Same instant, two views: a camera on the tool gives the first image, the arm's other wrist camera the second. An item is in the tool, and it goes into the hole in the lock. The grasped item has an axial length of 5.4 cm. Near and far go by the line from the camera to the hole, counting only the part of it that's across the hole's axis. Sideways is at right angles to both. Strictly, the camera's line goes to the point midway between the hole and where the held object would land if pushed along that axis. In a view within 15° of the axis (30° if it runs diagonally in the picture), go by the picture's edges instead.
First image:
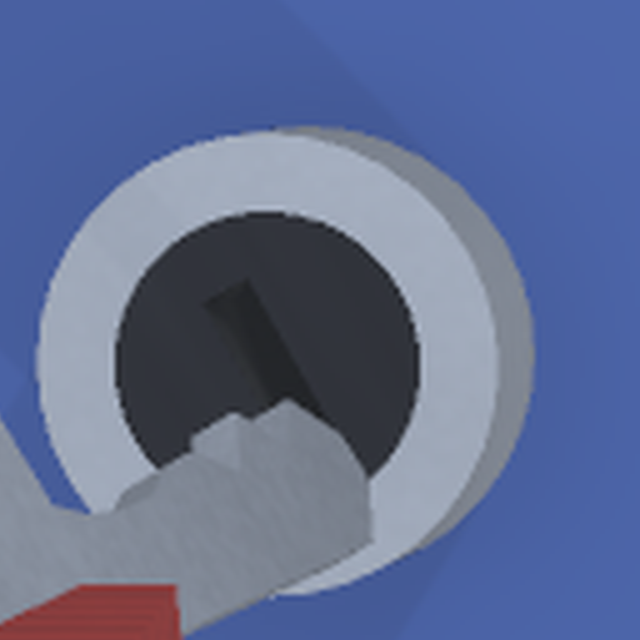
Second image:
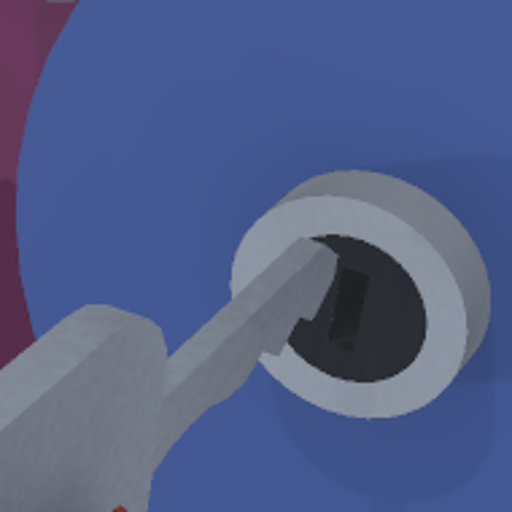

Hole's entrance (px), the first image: (267, 365)
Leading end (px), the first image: (335, 469)
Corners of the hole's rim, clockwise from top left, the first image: (202, 303), (247, 277), (332, 427), (287, 453)
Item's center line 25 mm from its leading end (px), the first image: (78, 572)
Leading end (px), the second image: (323, 262)
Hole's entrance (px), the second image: (348, 309)
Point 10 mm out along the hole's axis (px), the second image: (289, 371)
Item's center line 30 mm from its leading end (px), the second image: (110, 470)
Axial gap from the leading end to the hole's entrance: 3.1 mm
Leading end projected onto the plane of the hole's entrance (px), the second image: (341, 245)
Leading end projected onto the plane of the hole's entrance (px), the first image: (362, 459)
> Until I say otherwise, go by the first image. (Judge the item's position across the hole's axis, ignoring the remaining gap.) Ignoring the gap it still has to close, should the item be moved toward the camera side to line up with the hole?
No
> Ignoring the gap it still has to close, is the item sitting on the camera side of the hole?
Yes
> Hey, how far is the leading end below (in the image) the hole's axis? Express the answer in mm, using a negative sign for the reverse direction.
5.0
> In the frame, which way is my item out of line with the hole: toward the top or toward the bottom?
bottom
